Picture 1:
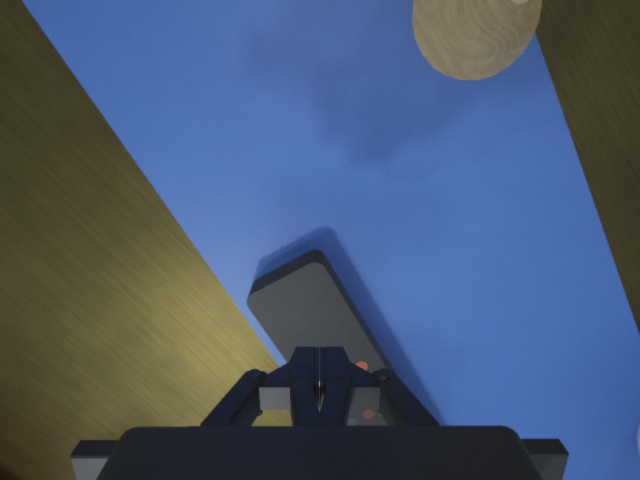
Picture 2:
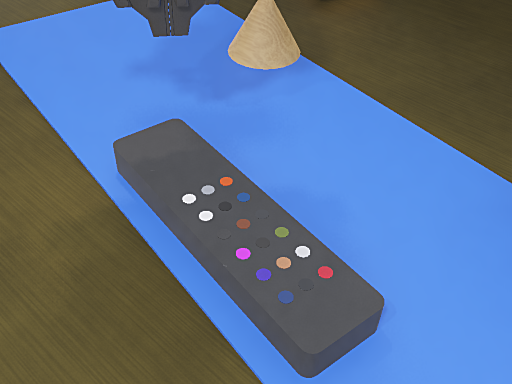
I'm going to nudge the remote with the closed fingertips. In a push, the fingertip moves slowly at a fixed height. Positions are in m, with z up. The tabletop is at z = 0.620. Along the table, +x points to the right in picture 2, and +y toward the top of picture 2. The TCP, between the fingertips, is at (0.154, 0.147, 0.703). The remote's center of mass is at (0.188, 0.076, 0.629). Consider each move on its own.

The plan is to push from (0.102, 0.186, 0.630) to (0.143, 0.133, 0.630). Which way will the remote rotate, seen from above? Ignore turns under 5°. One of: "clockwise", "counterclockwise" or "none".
none

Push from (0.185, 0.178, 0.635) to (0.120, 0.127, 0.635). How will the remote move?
It slides, and turns counterclockwise by about 25° (seen from above).

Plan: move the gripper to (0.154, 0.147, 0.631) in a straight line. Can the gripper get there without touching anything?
No.

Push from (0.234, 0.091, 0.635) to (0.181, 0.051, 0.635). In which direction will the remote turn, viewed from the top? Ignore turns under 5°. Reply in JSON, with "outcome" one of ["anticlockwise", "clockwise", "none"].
{"outcome": "clockwise"}

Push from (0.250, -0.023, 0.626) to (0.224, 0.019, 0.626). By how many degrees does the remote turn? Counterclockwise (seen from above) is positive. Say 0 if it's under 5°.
0

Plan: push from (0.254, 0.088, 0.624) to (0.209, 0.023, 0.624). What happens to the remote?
It slides, and turns clockwise by about 35° (seen from above).

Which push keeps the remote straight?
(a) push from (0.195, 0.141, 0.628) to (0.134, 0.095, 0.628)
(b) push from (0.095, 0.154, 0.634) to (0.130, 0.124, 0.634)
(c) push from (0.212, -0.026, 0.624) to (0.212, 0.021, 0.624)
(b)
